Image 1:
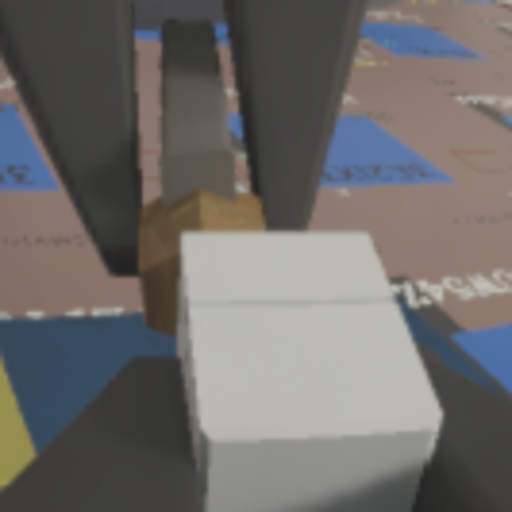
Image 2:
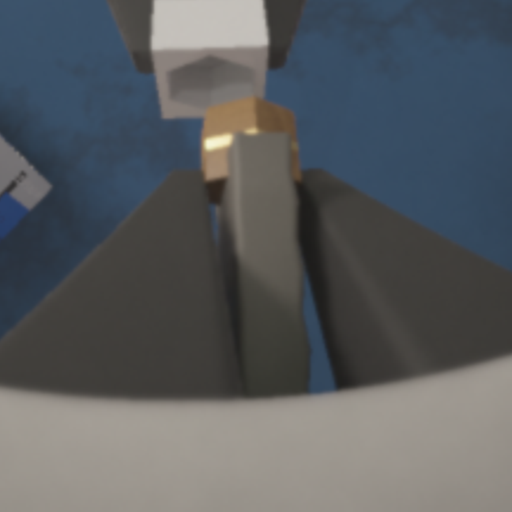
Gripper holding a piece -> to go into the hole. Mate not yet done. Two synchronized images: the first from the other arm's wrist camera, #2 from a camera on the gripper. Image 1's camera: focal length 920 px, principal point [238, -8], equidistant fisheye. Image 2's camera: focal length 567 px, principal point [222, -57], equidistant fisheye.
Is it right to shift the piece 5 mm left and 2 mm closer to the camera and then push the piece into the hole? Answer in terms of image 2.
No. Roll the piece 6 degrees counterclockwise, as seen from its rear end. Then make that move, and push it straight in.
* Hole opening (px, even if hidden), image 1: [267, 316]
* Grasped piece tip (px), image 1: [207, 297]
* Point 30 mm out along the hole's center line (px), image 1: [235, 160]
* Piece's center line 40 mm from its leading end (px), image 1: [194, 117]
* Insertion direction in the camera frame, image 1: [0.10, 0.31, -0.94]
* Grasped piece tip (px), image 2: [246, 121]
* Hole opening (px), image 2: [211, 85]
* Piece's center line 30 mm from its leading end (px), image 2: [256, 322]
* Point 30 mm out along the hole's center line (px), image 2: [219, 279]
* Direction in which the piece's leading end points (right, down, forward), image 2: [-0.02, -0.65, 0.76]
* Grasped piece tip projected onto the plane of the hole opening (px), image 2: [244, 91]
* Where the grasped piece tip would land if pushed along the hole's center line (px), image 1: [211, 332]
